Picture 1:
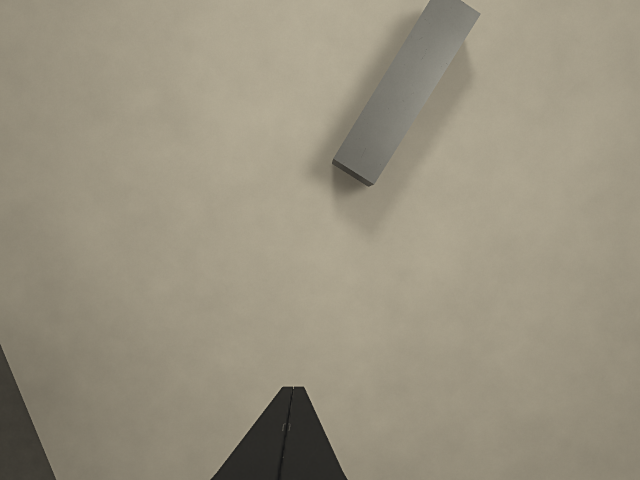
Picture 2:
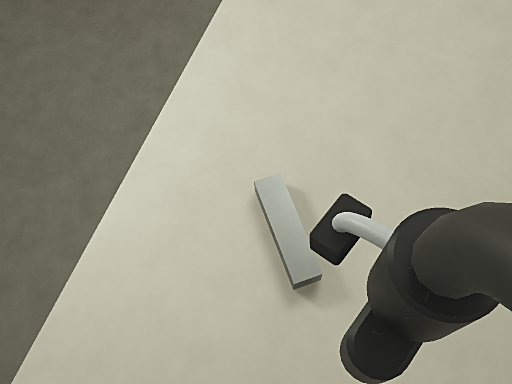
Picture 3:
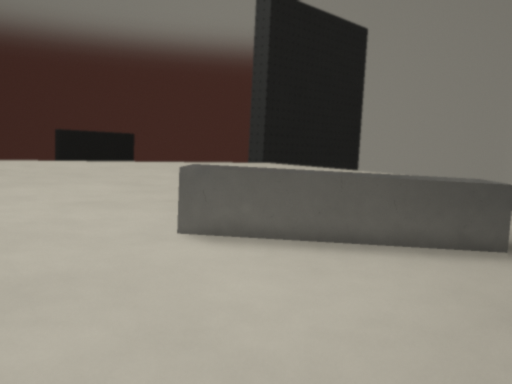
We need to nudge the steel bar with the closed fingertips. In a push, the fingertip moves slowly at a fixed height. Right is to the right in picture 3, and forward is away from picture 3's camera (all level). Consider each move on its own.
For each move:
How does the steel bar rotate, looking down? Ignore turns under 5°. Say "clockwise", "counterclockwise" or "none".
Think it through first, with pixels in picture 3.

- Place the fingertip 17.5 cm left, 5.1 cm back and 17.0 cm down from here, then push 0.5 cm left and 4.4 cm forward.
Center of mass: (337, 204)
Path: (364, 193) to (336, 184)
The line of the push goes through the center of mass.
That leaves almost no lever to turn it.
Answer: none

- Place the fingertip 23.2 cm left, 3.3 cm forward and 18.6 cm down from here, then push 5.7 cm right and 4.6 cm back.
Center of mass: (337, 204)
Path: (236, 201) to (345, 217)
The line of the push goes through the center of mass.
The fingertip meets that side 53° from head-on, so it slides along it, and the force ends up right of the center of mass.
That turns it counterclockwise.
Answer: counterclockwise

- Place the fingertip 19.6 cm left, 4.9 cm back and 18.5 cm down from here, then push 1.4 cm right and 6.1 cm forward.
Center of mass: (337, 204)
Path: (312, 225) to (324, 208)
Looking along the push, its line passes 0.8 cm left of the center of mass.
Pushing on the left turns it clockwise.
Answer: clockwise

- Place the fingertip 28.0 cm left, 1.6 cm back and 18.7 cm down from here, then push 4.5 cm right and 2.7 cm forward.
Center of mass: (337, 204)
Path: (135, 210) to (228, 207)
Looking along the push, its line passes 4.8 cm left of the center of mass.
Pushing on the left turns it clockwise.
Answer: clockwise

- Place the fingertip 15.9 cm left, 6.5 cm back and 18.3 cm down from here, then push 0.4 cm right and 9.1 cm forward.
Center of mass: (337, 204)
Path: (409, 231) to (367, 203)
Looking along the push, its line passes 2.2 cm right of the center of mass.
Pushing on the right turns it counterclockwise.
Answer: counterclockwise

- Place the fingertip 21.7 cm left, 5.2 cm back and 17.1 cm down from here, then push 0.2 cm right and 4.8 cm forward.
Center of mass: (337, 204)
Path: (265, 191) to (268, 182)
Looking along the push, its line passes 3.6 cm left of the center of mass.
Pushing on the left turns it clockwise.
Answer: clockwise
